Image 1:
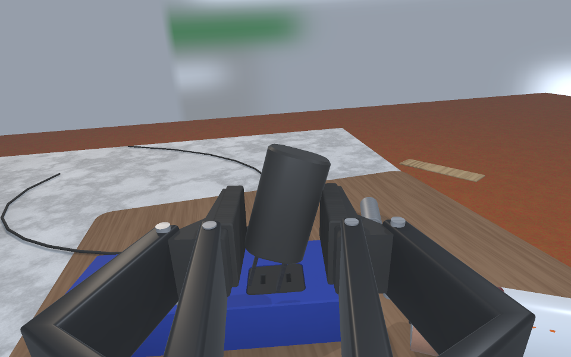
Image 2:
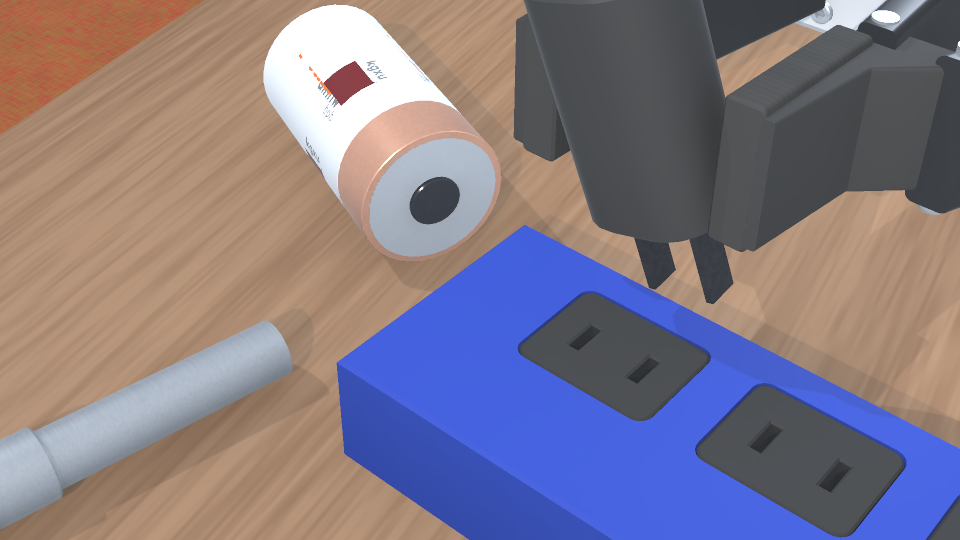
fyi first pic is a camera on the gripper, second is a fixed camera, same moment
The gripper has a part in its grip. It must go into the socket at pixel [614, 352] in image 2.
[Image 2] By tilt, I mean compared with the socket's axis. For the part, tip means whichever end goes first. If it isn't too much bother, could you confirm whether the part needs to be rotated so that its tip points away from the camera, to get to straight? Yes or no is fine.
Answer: Yes

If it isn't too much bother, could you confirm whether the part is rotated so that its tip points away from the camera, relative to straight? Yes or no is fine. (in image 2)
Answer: No

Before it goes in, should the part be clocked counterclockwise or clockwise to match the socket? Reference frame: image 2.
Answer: counterclockwise

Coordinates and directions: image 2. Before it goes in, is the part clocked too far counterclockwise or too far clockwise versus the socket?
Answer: clockwise

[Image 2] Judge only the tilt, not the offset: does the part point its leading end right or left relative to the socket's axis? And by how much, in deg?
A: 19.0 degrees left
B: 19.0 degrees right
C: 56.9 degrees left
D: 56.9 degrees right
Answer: B

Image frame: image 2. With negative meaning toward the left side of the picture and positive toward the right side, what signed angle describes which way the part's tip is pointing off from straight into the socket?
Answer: +19.0°

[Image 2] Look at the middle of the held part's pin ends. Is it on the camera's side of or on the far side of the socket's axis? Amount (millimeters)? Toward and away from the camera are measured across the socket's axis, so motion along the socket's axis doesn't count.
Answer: 10.8 mm to the far side

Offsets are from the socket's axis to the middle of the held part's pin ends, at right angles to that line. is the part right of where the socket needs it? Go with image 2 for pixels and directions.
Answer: yes

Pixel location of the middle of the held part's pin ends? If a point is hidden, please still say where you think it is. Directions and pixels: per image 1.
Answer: (263, 285)

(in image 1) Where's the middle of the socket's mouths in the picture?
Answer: (275, 278)

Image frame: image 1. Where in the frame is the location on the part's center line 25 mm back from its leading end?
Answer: (277, 235)

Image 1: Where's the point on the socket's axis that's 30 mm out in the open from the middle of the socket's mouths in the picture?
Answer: (271, 224)

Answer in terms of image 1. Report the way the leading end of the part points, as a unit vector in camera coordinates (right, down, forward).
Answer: [-0.25, 0.94, 0.22]

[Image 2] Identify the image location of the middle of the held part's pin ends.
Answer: (691, 287)

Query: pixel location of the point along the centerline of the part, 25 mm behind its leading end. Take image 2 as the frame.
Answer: (658, 168)

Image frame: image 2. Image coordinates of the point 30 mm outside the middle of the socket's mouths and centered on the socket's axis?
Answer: (627, 216)

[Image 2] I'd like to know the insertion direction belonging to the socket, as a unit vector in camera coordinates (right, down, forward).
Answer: [-0.01, 0.77, 0.64]

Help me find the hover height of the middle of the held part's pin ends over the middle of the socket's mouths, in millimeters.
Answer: 7.9

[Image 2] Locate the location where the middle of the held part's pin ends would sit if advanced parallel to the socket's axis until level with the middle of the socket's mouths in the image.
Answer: (686, 320)

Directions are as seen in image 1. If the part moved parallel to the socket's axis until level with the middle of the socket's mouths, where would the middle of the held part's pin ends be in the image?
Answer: (265, 300)
